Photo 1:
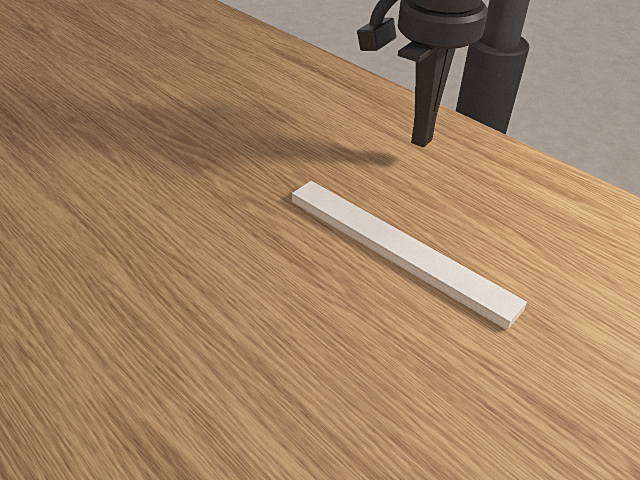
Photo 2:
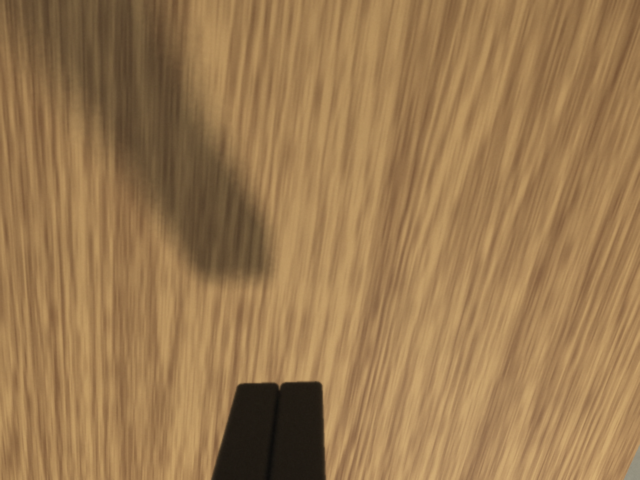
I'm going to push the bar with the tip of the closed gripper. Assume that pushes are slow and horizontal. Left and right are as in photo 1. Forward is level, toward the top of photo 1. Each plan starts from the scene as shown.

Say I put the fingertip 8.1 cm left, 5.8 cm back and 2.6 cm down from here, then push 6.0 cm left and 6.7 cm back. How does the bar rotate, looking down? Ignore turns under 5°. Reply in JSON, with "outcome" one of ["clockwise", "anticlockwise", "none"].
{"outcome": "anticlockwise"}

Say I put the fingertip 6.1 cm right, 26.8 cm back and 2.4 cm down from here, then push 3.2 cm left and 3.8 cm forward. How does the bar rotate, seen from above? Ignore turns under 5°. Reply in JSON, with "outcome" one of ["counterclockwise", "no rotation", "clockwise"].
{"outcome": "no rotation"}

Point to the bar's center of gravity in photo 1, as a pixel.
(398, 246)

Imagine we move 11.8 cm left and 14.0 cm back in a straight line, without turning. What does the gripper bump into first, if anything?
Nothing

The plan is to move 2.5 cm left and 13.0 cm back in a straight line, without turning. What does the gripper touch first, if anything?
Nothing

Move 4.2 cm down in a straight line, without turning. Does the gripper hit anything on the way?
Yes
